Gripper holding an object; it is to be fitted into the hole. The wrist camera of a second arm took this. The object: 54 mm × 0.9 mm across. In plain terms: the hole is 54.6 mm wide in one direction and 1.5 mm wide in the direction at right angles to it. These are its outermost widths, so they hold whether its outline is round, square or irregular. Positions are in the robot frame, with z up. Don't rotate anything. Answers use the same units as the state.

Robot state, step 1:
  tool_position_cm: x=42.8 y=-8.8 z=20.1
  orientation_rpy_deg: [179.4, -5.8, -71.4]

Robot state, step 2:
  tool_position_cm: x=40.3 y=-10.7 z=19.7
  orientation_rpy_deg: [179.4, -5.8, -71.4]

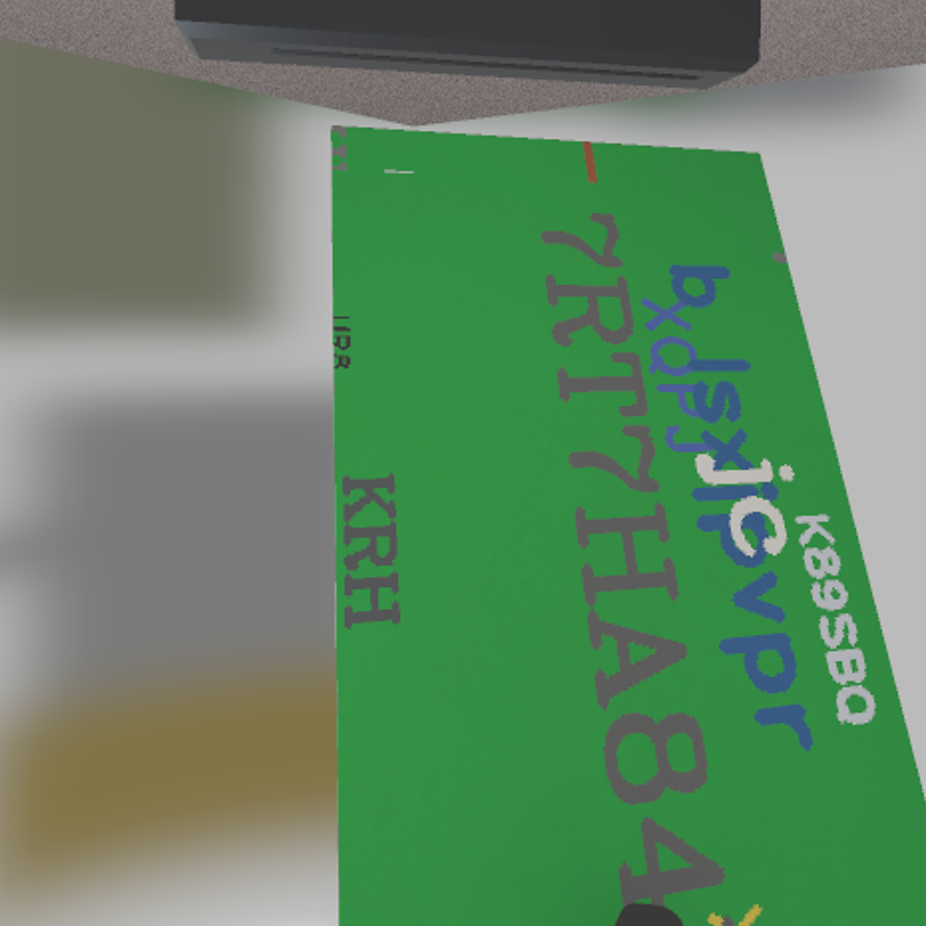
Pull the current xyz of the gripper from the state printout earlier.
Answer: x=40.3 y=-10.7 z=19.7
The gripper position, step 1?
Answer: x=42.8 y=-8.8 z=20.1
